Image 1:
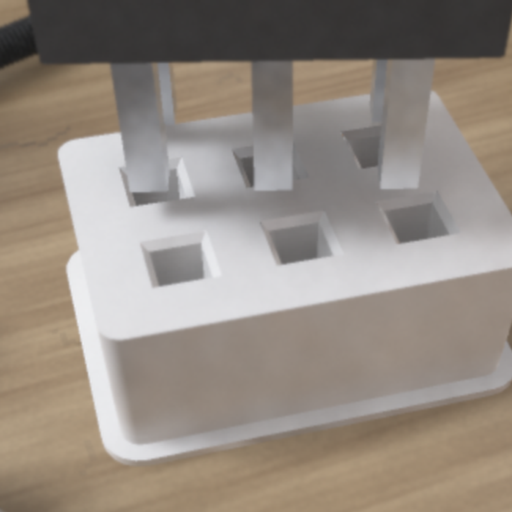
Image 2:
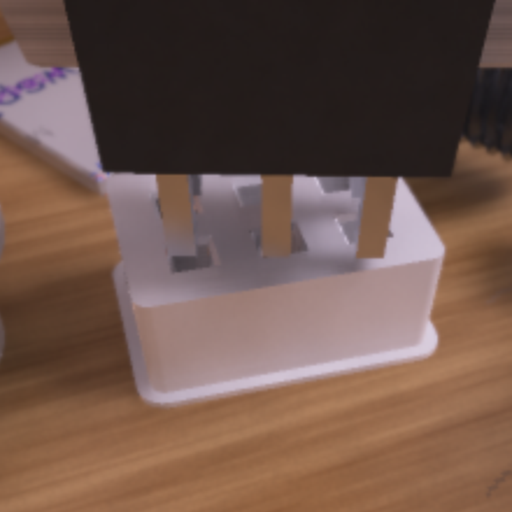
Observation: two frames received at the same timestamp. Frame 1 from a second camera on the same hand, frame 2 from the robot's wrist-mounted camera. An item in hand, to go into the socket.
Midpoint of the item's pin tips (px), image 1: [273, 145]
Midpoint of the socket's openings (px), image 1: [284, 199]
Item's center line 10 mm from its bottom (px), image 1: [272, 40]
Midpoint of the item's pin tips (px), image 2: [276, 216]
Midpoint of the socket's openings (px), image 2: [268, 214]
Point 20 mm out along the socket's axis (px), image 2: [265, 48]
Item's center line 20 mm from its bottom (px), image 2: [278, 48]
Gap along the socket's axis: 2.6 mm
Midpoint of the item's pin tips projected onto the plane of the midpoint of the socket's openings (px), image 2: [276, 235]
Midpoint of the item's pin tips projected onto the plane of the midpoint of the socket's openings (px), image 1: [273, 169]
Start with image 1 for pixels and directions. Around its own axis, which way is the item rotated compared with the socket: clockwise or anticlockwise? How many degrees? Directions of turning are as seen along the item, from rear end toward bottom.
Clockwise, 15 degrees
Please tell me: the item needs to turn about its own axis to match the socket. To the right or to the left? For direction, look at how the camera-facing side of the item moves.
Right
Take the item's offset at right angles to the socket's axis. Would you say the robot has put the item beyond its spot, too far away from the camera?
Yes
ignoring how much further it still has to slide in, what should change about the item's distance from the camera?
make it closer
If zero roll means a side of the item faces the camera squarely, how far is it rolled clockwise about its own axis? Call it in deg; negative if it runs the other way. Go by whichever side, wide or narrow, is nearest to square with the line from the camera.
0
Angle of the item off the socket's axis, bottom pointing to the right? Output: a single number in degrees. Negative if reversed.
+1
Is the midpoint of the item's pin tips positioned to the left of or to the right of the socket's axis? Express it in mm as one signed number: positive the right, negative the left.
-1.2
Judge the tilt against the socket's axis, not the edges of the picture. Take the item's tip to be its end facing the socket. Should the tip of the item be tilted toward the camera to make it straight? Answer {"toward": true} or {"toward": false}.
{"toward": false}
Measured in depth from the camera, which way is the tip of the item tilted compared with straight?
Toward the camera
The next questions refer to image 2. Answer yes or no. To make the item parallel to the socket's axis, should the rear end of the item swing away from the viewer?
Yes
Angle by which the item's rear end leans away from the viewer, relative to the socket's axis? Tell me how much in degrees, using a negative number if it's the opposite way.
-4
